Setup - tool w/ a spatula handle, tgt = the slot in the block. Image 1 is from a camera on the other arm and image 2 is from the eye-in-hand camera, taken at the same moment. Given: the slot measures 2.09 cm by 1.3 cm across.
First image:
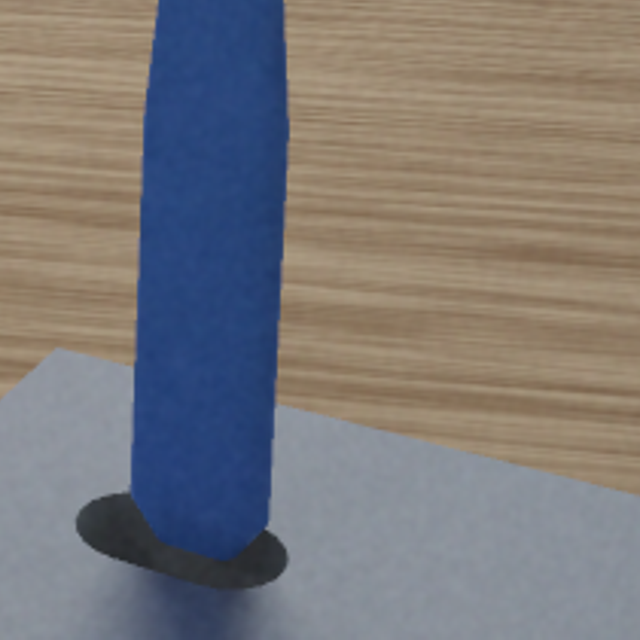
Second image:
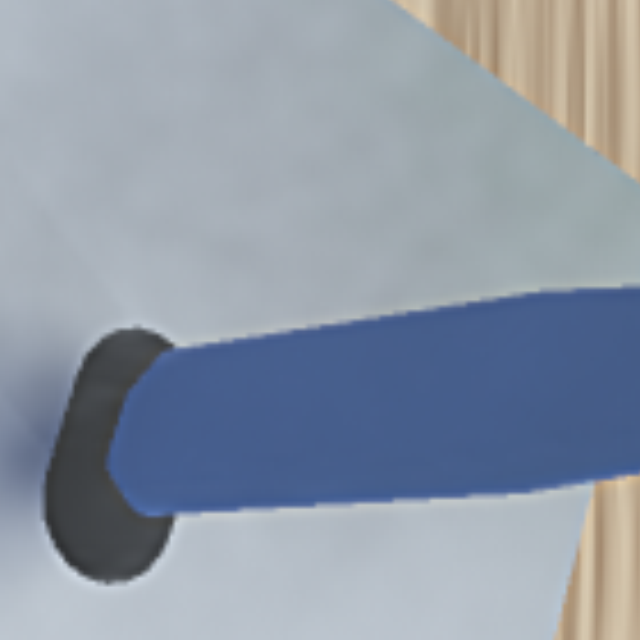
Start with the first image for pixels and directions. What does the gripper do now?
It's lined up and straight, so guide it straight in.
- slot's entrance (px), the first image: (180, 538)
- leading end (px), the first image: (197, 543)
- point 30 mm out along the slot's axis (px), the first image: (192, 246)
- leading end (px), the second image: (133, 435)
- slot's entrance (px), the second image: (124, 455)
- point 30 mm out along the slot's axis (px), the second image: (387, 430)
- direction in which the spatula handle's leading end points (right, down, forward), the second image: [-0.59, -0.01, 0.80]
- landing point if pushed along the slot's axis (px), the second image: (131, 435)
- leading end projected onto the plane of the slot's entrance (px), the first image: (196, 544)
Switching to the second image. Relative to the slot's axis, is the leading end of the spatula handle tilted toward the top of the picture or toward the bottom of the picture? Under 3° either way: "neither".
neither
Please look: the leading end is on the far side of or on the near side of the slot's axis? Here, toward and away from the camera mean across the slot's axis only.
far side
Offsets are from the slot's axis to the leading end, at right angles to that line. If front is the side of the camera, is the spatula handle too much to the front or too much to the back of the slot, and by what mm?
Too much to the back, 0.9 mm.
